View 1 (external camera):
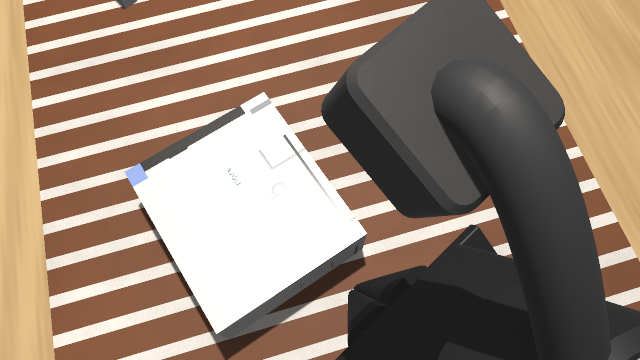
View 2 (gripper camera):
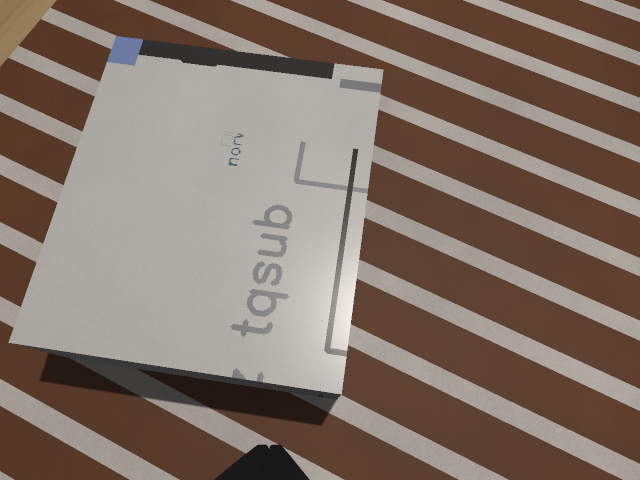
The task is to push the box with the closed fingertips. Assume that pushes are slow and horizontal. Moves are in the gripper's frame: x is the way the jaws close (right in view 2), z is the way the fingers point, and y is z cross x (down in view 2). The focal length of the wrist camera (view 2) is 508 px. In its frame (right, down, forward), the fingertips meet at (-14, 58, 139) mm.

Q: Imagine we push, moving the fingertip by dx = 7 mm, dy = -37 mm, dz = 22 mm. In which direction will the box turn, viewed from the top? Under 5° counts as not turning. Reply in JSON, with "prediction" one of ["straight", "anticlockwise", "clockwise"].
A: {"prediction": "anticlockwise"}

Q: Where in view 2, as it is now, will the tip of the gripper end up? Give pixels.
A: (294, 297)

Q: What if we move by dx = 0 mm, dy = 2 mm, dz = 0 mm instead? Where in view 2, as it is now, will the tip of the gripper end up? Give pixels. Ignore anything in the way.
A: (267, 459)

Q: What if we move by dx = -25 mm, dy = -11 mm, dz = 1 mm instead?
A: (174, 415)
